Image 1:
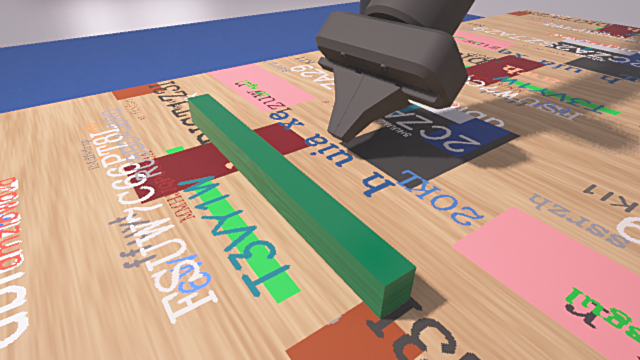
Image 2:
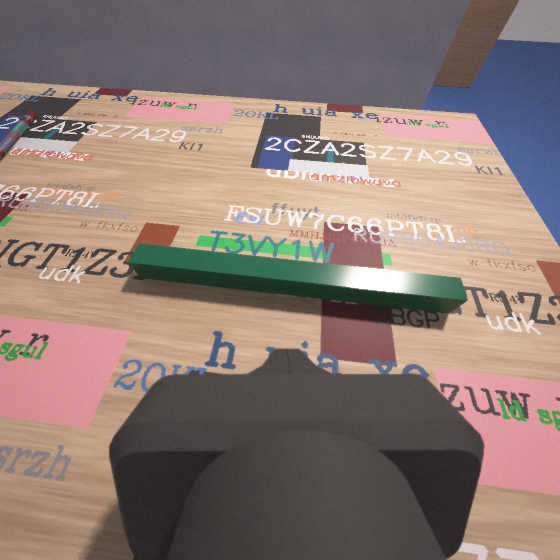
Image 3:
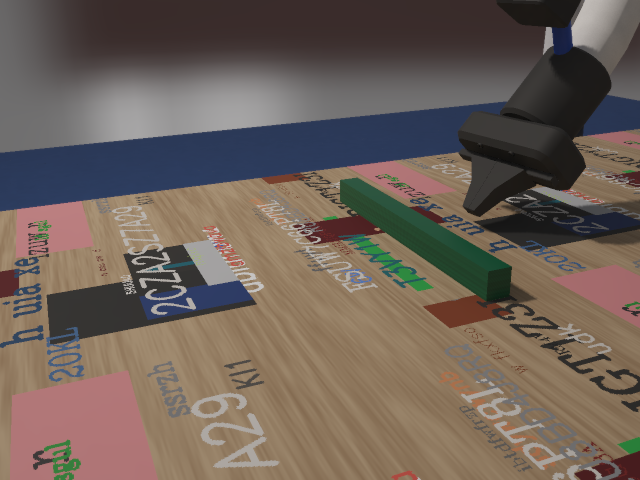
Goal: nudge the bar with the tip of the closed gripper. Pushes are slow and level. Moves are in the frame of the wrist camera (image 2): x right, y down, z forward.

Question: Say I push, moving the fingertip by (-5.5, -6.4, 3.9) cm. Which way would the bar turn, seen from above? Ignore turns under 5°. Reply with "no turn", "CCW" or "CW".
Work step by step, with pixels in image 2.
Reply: The push goes from (286, 354) to (210, 251).
In image 2, it goes mostly up.
The center of mass is at (292, 278).
The push's line passes left of the center of mass.
Pushing up, left of the center of mass, turns it clockwise.
Answer: CW

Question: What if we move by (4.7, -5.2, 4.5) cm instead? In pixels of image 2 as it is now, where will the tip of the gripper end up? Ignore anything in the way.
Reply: (347, 268)

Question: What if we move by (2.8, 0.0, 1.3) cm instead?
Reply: (331, 348)

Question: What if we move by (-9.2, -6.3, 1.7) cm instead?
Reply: (143, 249)
